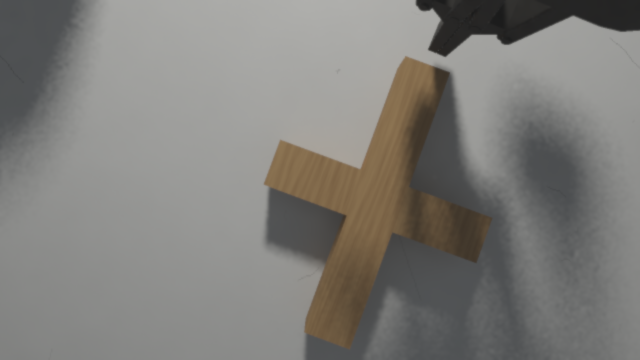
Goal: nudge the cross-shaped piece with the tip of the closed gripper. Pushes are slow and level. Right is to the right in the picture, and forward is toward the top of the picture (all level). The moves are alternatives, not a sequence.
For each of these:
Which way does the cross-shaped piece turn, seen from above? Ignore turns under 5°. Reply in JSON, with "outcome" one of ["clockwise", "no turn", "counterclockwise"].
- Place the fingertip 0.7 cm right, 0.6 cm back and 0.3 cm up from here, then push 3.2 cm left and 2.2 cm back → {"outcome": "counterclockwise"}
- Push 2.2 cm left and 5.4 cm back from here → {"outcome": "no turn"}
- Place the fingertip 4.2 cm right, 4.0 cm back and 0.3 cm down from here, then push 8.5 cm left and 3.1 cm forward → {"outcome": "counterclockwise"}
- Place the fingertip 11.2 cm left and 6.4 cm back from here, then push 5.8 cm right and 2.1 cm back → {"outcome": "no turn"}
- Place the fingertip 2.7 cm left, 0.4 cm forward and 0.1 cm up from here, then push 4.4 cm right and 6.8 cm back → {"outcome": "clockwise"}
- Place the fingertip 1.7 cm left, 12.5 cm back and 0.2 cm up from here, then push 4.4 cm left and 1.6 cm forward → {"outcome": "clockwise"}
